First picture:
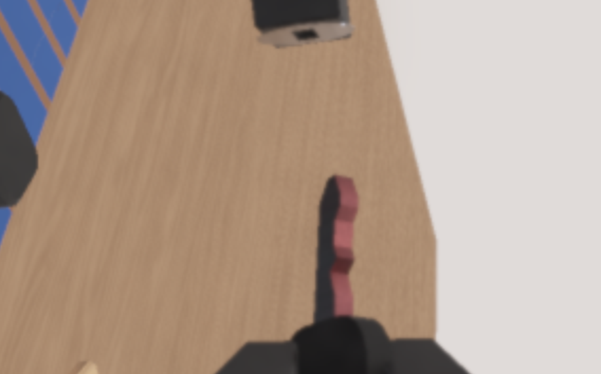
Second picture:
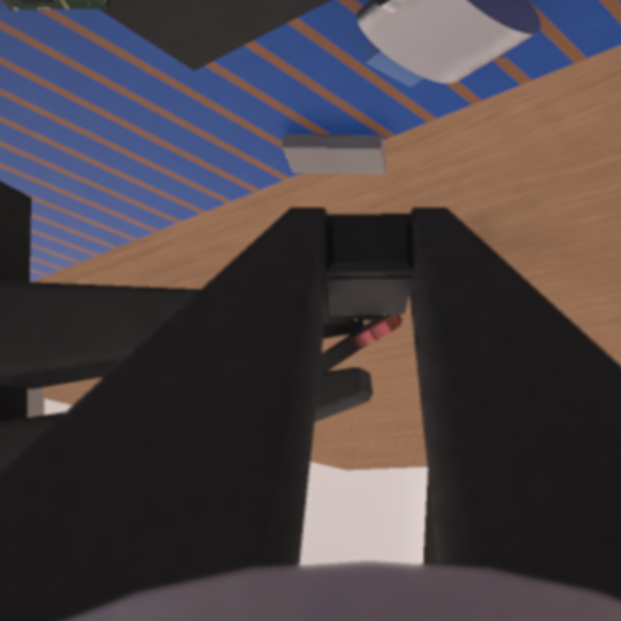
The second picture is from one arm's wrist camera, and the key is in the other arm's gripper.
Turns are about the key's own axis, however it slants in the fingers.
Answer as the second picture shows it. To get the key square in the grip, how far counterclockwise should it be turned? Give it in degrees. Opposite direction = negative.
-28

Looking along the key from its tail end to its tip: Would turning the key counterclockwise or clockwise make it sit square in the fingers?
Counterclockwise

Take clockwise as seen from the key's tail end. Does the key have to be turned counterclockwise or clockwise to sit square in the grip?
Counterclockwise
